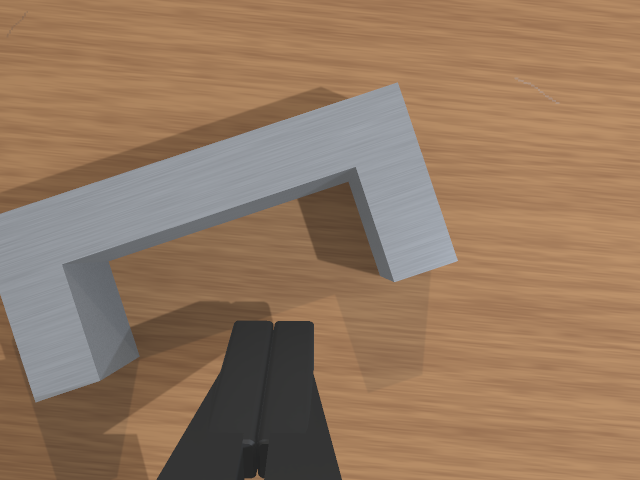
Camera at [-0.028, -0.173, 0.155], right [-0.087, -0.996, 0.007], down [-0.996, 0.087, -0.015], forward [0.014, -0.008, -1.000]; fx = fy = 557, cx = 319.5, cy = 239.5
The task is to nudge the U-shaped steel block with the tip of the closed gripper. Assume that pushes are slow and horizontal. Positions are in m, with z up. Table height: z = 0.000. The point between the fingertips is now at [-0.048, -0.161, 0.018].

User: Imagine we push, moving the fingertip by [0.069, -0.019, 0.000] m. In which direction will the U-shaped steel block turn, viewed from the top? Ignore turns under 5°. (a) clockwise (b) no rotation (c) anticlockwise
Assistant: c
